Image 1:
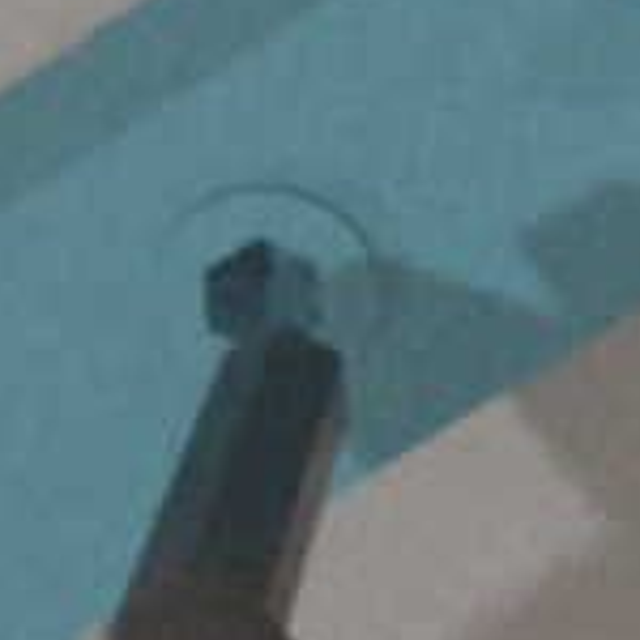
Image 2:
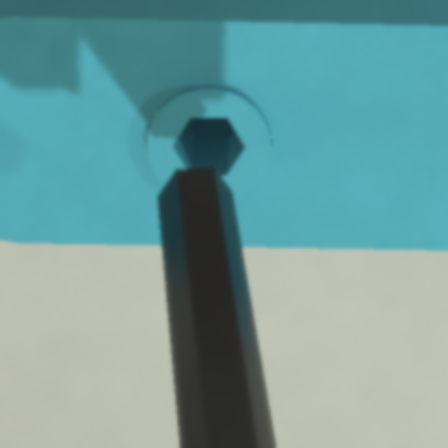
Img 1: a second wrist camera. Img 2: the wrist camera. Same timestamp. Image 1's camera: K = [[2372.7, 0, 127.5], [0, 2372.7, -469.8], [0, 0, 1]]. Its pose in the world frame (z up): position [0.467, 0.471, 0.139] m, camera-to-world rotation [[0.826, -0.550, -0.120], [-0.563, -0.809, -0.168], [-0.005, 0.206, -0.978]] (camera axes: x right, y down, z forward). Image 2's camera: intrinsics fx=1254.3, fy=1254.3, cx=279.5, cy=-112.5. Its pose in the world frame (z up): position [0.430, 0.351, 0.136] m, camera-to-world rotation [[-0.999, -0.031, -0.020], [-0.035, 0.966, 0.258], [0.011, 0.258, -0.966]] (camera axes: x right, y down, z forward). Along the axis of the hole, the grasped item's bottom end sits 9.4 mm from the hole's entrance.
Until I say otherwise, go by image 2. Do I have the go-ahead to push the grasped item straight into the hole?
No. Swing the grasped item's back end 9° left and 11° to the near side, pivoting on its tip. Move the grasped item 1.0 mm right. Then guide it straight in.
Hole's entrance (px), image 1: [262, 297]
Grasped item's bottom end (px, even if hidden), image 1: [287, 381]
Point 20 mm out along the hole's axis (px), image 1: [284, 516]
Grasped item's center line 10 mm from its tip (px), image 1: [253, 479]
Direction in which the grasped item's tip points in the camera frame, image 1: [0.23, -0.12, 0.97]
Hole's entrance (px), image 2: [208, 146]
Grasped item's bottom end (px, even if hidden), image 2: [194, 191]
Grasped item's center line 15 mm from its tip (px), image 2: [209, 306]
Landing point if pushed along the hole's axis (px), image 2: [199, 146]
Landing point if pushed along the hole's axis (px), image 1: [277, 288]
